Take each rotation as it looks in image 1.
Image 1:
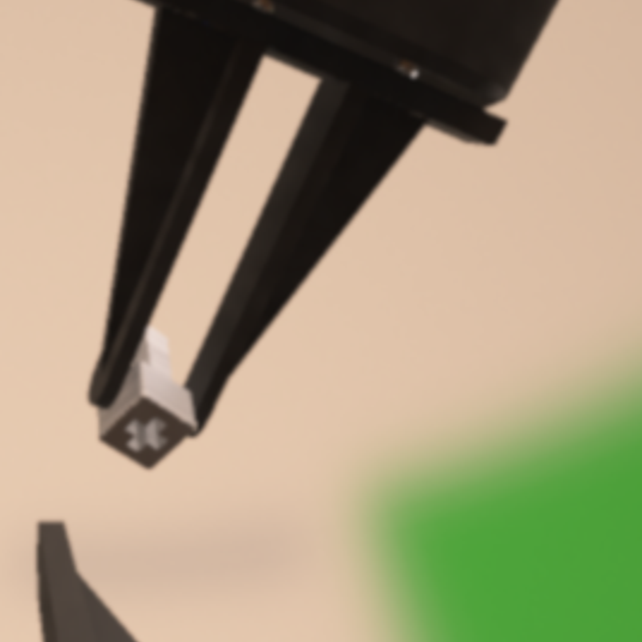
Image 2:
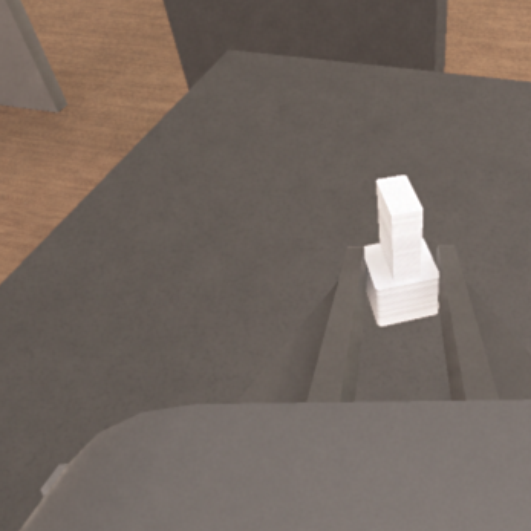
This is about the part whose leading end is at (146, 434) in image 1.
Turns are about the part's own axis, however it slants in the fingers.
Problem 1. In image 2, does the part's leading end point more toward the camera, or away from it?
away

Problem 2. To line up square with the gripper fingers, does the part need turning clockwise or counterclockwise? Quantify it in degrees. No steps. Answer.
counterclockwise, 15.2 degrees
